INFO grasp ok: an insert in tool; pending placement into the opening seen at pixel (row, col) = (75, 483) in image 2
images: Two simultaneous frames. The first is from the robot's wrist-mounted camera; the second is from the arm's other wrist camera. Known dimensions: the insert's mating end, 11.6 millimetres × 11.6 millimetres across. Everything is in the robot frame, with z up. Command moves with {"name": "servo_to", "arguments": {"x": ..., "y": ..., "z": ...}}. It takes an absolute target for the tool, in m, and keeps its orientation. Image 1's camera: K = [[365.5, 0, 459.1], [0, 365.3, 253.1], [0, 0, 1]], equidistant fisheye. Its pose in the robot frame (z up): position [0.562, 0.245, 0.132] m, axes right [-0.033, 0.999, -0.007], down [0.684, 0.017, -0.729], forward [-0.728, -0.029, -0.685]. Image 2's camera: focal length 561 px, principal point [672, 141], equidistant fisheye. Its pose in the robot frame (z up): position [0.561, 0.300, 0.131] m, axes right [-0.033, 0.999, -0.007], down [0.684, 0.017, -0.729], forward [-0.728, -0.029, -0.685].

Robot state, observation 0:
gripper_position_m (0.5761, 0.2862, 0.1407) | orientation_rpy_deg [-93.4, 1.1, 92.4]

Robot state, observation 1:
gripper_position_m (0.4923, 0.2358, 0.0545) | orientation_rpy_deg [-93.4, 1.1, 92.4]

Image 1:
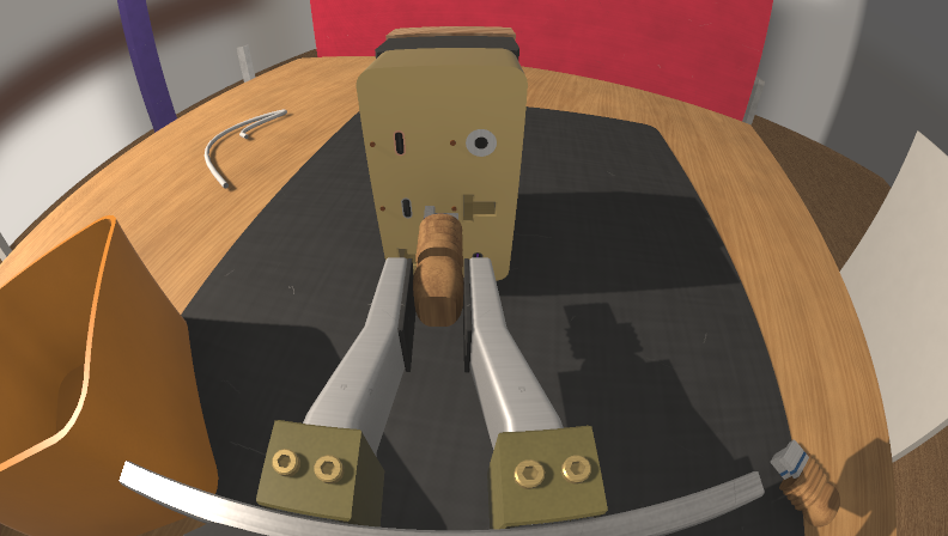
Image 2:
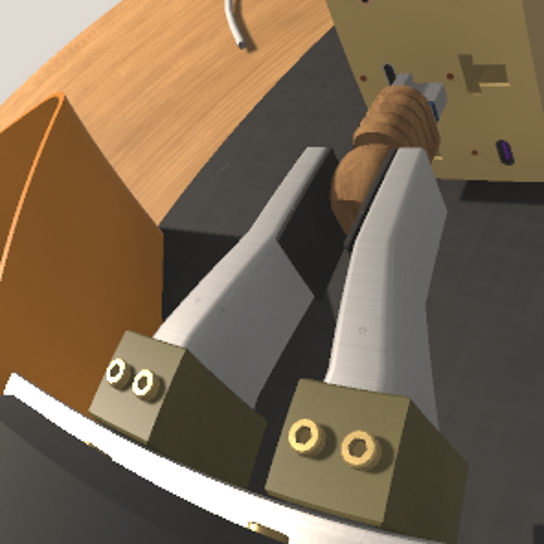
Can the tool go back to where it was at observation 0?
{"name": "servo_to", "arguments": {"x": 0.5761, "y": 0.2862, "z": 0.1407}}

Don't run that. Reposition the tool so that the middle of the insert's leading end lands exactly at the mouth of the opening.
{"name": "servo_to", "arguments": {"x": 0.4848, "y": 0.2492, "z": 0.0535}}

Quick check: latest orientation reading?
[-93.4, 1.1, 92.4]

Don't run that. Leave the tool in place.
{"name": "servo_to", "arguments": {"x": 0.4923, "y": 0.2358, "z": 0.0545}}
